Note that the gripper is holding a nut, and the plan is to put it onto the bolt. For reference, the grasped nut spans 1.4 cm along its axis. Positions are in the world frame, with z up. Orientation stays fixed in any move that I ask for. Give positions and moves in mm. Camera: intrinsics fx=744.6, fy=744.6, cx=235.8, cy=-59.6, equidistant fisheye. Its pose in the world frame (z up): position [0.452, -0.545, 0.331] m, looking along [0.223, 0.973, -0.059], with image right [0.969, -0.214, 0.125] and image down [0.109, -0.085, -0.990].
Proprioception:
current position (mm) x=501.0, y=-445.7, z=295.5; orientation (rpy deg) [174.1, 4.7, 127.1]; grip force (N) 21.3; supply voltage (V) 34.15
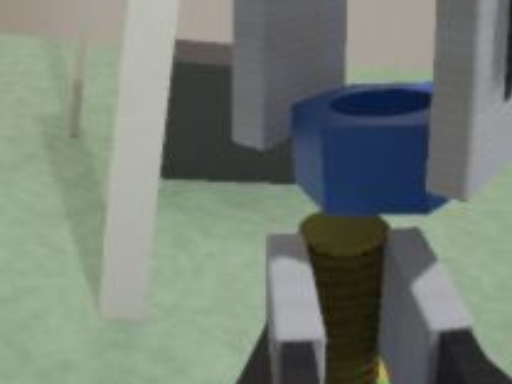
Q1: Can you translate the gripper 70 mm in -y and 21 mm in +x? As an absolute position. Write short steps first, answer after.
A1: Now at x=501.0, y=-445.7, z=295.5
Move by x=21.0, y=-70.0, z=0.0
x: 501.0 + 21.0 = 522.0
y: -445.7 - 70.0 = -515.7
z: 295.5 + 0.0 = 295.5
Answer: x=522.0, y=-515.7, z=295.5

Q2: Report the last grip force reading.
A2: 21.3 N
